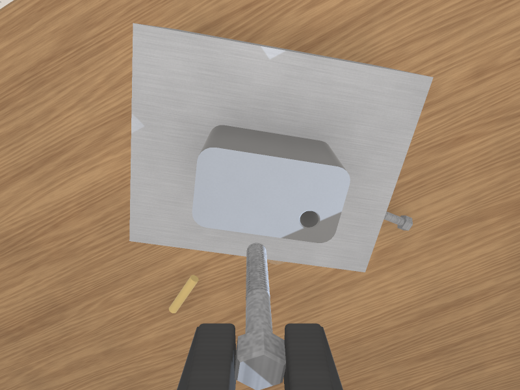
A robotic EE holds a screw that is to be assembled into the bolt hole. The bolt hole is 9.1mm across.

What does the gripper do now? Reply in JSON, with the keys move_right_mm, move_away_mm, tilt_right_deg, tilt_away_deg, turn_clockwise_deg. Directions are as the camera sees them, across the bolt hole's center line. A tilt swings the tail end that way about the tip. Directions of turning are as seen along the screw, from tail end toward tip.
{"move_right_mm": 24.8, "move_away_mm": 5.7, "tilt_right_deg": -1, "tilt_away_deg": 1, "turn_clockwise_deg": 0}

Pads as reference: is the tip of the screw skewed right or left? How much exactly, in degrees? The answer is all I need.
Left, 2°
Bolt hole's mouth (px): (309, 219)
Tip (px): (256, 250)
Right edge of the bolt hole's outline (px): (318, 218)
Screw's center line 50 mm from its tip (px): (259, 351)
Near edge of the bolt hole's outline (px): (308, 211)
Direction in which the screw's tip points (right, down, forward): [-0.03, -0.39, 0.92]
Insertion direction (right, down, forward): [-0.01, -0.41, 0.91]
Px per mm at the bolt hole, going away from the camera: 1.8
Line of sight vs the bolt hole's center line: 29°
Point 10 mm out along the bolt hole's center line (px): (312, 230)
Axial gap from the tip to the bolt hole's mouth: 29.2 mm
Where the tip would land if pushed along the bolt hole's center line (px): (256, 216)
